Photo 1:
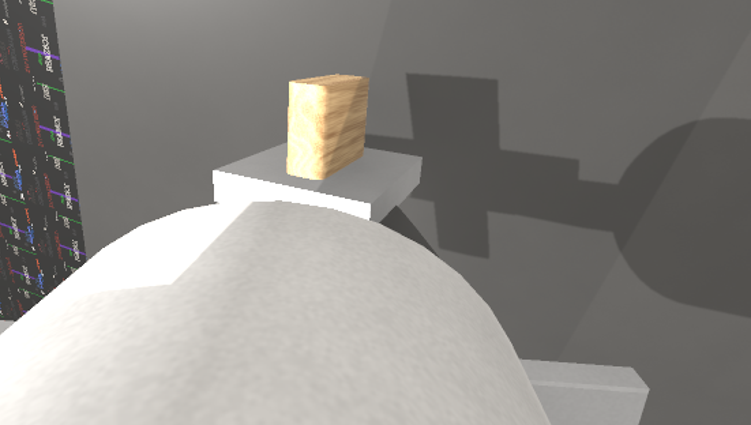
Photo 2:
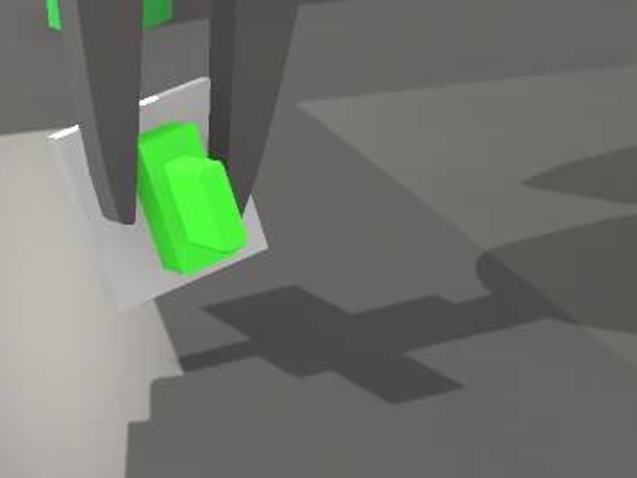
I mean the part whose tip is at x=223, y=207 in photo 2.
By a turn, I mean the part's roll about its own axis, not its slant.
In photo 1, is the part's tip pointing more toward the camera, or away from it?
Away
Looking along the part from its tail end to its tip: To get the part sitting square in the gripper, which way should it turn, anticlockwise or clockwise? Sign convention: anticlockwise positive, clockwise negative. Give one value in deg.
+22
